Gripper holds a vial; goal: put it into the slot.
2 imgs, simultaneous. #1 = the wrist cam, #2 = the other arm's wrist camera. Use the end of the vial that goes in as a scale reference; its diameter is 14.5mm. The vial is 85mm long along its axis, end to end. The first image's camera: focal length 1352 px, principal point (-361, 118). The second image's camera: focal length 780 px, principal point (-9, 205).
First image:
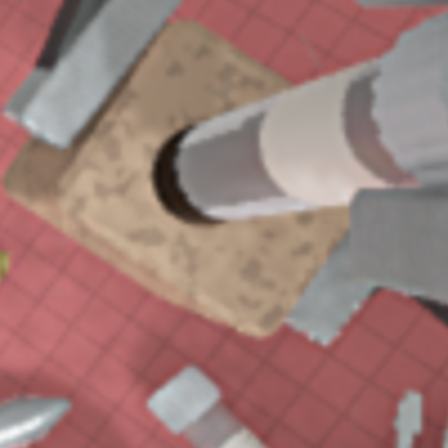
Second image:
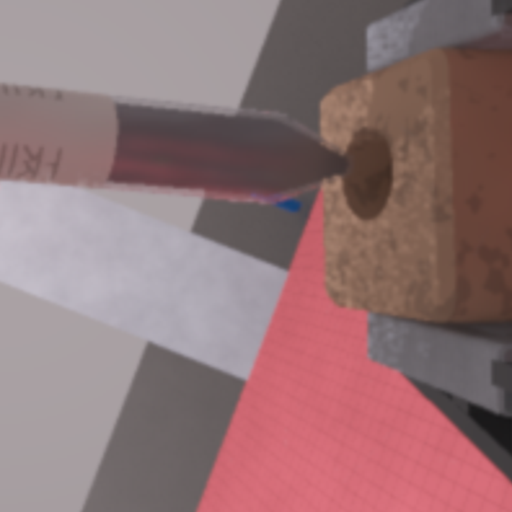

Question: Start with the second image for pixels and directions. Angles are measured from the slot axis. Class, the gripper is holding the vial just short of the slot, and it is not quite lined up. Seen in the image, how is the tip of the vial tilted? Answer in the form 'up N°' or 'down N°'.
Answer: down 5°
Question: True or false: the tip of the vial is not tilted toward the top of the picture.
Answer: True
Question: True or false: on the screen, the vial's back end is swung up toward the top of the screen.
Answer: True
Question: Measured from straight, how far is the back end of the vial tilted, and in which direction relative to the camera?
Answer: 6°, toward the camera
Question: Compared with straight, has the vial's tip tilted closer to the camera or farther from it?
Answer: Farther from the camera.
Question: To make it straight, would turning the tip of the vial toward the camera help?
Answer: Yes
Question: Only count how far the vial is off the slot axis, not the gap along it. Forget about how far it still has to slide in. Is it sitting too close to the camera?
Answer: No
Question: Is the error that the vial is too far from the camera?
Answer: Yes
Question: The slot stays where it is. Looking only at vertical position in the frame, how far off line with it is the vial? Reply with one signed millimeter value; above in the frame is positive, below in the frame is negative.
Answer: +1.3 mm
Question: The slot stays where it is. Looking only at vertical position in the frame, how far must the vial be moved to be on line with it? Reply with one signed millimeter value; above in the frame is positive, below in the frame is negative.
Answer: -1.3 mm
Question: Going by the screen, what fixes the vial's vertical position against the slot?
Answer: Bring it lower
